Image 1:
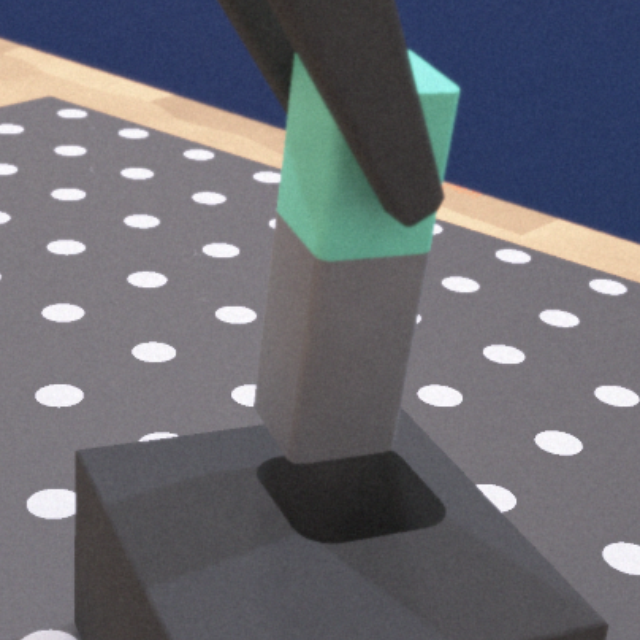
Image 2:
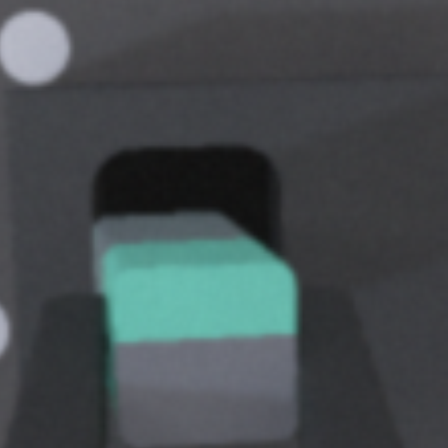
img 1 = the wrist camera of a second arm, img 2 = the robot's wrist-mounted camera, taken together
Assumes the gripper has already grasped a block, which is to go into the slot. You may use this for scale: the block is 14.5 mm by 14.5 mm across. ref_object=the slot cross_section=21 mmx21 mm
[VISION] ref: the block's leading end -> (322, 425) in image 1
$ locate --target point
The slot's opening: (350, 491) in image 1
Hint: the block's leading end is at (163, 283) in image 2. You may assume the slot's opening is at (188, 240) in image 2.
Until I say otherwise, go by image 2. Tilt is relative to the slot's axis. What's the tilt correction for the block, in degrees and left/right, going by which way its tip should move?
5° right
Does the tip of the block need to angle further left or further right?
Further right
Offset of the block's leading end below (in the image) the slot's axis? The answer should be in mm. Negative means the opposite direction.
+3.6
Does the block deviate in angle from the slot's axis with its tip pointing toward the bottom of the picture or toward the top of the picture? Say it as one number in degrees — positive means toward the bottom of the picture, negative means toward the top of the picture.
0
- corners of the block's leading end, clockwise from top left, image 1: (249, 401), (350, 388), (397, 450), (291, 466)
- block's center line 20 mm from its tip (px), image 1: (343, 287)
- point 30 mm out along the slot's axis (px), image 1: (373, 277)
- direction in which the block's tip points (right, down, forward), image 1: [-0.12, 0.86, 0.50]
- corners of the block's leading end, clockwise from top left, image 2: (92, 218), (228, 212), (232, 346), (97, 353)
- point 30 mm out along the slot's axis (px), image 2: (188, 275)
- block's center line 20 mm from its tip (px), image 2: (178, 309)
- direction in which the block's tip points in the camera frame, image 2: [-0.11, -0.13, 0.98]
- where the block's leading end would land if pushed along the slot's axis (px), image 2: (164, 272)
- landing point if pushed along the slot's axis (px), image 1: (316, 483)
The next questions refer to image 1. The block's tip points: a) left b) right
a
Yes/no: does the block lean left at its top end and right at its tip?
no
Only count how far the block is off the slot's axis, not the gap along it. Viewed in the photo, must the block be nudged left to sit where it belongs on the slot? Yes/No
No
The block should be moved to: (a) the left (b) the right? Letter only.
b
